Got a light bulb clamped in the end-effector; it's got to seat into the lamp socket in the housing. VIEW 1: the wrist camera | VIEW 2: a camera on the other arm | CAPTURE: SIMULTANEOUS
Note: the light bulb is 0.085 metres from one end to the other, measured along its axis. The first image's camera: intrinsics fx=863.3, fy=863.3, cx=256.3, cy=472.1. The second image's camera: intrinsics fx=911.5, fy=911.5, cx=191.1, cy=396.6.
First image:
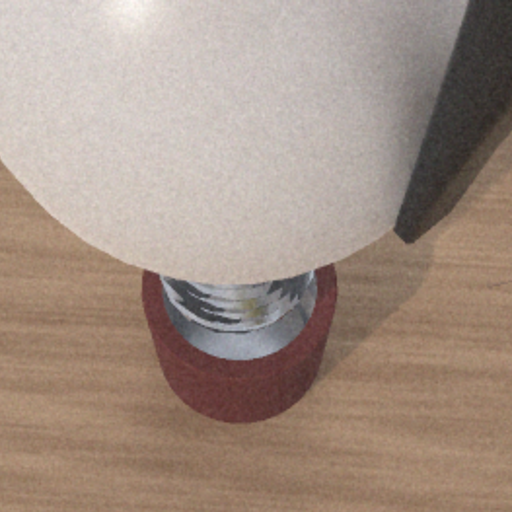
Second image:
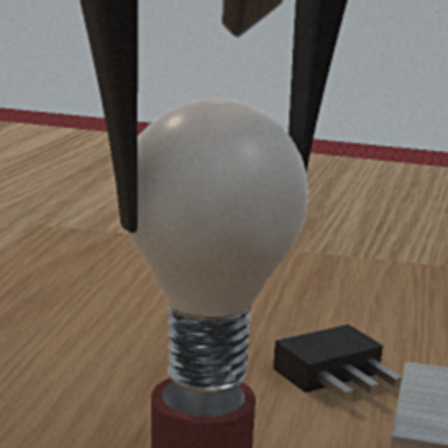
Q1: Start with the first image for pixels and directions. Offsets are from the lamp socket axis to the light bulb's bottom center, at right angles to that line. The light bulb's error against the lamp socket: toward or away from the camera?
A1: Away

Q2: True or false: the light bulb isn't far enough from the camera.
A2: False

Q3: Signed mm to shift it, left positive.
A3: -1 mm

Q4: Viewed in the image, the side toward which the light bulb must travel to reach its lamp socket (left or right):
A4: Right
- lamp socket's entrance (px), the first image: [239, 286]
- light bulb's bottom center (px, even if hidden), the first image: [235, 262]
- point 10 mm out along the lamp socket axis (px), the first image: [239, 260]
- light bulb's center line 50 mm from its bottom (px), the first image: [230, 58]
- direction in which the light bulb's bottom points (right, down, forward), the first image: [-0.01, 0.20, 0.98]
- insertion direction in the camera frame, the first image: [-0.01, 0.20, 0.98]
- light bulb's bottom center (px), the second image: [207, 374]
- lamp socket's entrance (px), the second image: [203, 395]
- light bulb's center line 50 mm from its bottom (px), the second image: [212, 223]
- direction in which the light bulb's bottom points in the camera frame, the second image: [-0.02, 0.88, 0.48]
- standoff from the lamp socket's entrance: 7 mm
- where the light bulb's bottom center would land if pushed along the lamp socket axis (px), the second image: [206, 394]
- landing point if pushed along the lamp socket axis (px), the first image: [235, 281]
